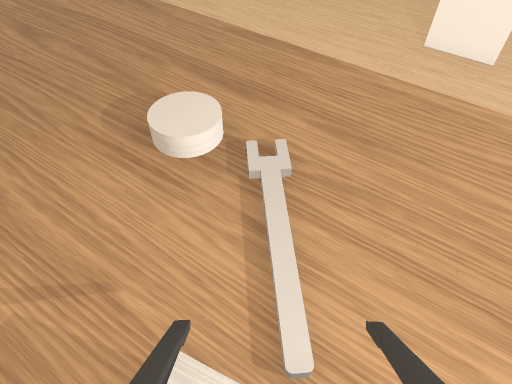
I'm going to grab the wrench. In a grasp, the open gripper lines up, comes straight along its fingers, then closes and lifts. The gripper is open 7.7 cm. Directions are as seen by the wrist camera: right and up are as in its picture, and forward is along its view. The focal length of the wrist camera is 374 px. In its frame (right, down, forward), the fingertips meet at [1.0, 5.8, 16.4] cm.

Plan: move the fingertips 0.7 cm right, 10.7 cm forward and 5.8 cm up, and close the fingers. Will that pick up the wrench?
No

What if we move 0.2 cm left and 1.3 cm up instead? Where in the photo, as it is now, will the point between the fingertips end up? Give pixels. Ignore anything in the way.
[272, 295]

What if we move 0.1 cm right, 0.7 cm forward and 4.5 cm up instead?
[279, 221]

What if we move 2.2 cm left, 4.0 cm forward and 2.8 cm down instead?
[233, 349]

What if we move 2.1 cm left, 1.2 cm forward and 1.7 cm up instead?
[233, 278]

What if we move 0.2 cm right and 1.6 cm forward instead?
[280, 312]

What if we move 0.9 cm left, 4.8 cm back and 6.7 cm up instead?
[257, 161]

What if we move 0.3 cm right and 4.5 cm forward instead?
[278, 296]
